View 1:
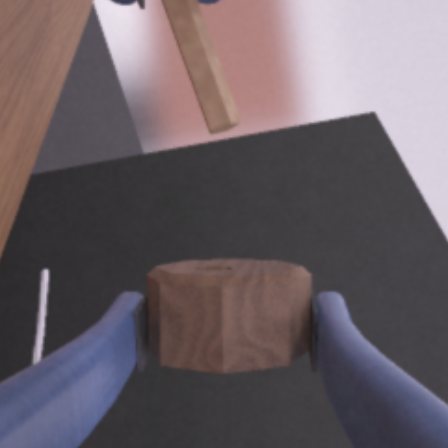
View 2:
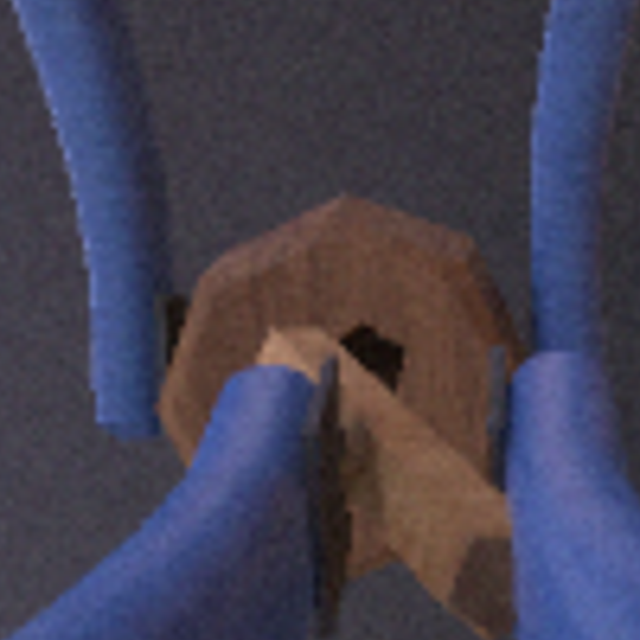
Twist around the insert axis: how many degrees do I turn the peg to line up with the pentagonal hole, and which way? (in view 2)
26°, clockwise
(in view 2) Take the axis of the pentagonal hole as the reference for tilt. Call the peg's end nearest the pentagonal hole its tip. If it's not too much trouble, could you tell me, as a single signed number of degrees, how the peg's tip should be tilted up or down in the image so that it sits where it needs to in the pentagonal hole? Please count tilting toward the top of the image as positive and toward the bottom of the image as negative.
-2°
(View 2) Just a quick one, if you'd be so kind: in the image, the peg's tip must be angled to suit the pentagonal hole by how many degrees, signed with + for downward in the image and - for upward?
+2°
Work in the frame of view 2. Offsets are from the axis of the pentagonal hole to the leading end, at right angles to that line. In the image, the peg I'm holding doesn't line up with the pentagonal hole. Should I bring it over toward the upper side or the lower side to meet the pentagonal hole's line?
lower
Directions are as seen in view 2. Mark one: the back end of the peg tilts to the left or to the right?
right
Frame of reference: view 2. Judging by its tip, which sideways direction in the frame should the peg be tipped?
Right
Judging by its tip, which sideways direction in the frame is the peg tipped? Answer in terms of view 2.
Left
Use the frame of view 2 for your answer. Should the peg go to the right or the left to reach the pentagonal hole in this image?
The right
